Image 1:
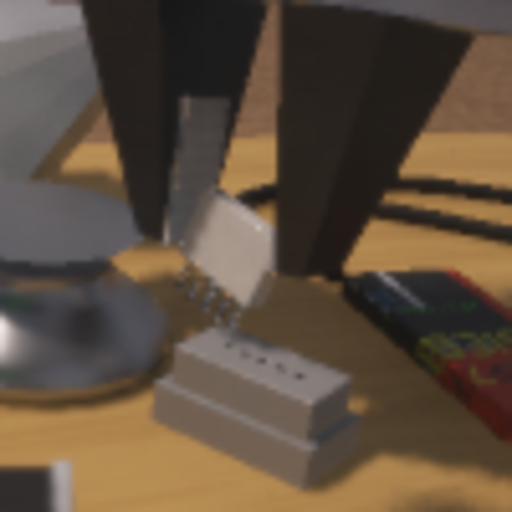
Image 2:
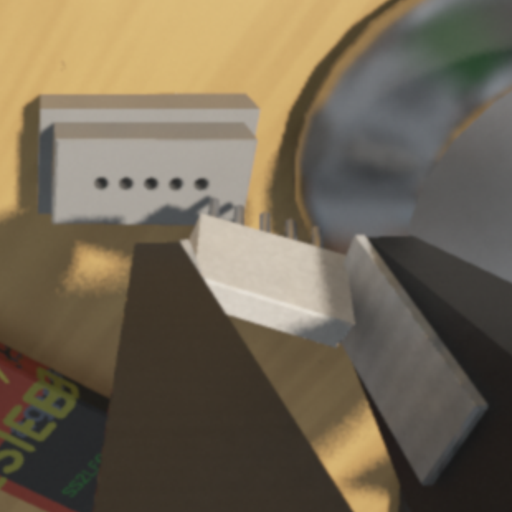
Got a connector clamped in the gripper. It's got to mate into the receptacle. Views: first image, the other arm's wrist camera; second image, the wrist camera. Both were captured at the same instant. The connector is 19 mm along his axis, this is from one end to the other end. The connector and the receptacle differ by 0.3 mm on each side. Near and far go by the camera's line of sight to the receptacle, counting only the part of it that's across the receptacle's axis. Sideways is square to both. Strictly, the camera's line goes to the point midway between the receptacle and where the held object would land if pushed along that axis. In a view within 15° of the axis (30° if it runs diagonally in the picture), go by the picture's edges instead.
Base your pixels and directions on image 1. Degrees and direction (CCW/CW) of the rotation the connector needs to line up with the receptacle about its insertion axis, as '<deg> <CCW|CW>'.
11 CCW

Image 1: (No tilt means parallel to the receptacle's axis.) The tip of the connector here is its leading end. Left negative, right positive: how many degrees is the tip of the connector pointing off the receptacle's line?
-18°

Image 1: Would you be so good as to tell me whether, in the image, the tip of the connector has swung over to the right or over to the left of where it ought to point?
It has swung 18° over to the left.

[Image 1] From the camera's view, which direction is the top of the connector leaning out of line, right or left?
Right

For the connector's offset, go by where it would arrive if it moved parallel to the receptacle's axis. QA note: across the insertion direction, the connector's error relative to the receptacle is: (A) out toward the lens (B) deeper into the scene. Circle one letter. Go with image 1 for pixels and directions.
B

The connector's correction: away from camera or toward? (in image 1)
Toward the camera.

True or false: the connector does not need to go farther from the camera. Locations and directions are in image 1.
True

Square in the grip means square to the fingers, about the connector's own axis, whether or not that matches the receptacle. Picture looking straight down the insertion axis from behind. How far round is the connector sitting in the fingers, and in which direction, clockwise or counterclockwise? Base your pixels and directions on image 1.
9° clockwise

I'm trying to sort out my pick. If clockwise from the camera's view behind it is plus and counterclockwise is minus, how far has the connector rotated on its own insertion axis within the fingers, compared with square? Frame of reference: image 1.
9°

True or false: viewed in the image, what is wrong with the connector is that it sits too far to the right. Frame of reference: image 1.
False

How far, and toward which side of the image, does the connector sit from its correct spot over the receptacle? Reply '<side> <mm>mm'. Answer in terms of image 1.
left 11.6mm
